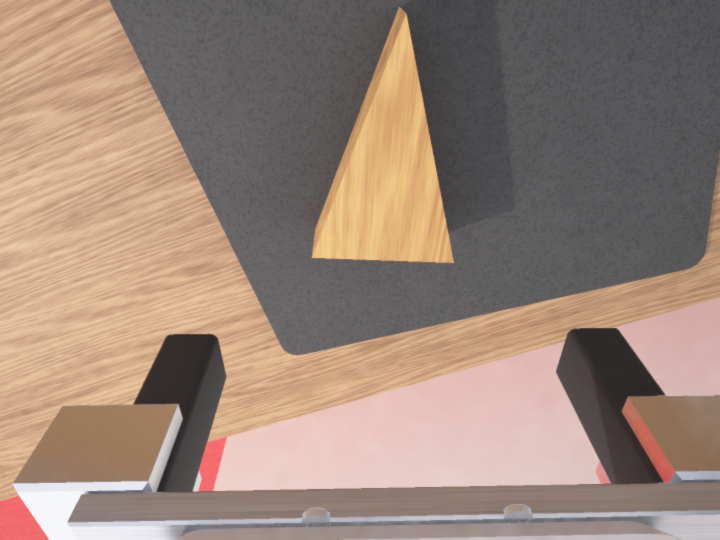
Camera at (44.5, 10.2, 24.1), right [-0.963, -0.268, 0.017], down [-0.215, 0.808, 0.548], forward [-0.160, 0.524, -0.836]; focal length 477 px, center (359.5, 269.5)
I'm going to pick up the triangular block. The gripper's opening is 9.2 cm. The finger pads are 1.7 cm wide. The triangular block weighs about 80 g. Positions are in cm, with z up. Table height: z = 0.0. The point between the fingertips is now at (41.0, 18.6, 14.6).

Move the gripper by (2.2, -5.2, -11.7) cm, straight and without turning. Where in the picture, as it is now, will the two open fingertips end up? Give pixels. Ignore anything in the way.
(247, 57) and (471, 55)

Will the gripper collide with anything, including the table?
No

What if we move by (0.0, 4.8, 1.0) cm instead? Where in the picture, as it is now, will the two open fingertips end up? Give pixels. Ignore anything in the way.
(197, 491) and (497, 486)

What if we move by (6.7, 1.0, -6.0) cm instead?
(70, 226) and (323, 223)

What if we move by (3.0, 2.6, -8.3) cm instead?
(188, 252) and (399, 249)

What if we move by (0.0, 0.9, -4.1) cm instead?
(246, 293) and (505, 289)

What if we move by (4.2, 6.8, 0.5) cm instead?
(61, 495) and (347, 490)

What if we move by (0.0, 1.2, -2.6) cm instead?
(236, 327) and (514, 323)

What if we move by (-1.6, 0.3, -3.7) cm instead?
(292, 298) and (559, 294)

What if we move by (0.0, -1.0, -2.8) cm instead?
(247, 269) and (543, 265)
